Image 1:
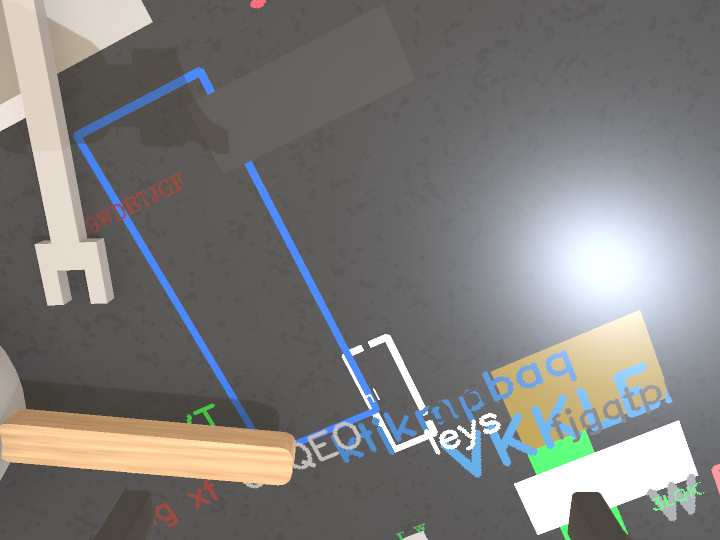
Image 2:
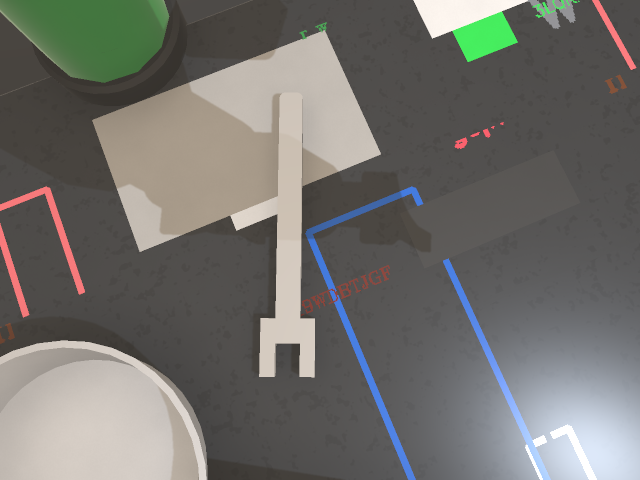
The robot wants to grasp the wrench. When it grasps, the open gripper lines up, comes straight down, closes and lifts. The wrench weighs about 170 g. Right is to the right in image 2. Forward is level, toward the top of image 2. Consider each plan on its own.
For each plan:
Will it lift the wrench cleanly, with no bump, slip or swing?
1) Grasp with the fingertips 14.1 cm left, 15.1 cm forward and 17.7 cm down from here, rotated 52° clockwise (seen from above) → No
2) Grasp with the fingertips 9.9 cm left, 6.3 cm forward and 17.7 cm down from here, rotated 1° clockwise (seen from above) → No
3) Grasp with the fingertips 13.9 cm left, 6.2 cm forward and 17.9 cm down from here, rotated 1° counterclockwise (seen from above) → Yes
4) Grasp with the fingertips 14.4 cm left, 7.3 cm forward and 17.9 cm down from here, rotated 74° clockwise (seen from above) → No
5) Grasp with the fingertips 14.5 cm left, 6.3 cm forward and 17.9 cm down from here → Yes
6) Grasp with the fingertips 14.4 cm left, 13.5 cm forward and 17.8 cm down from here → Yes
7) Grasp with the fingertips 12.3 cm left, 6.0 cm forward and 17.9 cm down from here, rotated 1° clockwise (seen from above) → Yes
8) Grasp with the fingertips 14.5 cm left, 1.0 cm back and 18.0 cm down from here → Yes
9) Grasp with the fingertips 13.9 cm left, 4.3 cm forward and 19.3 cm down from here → No
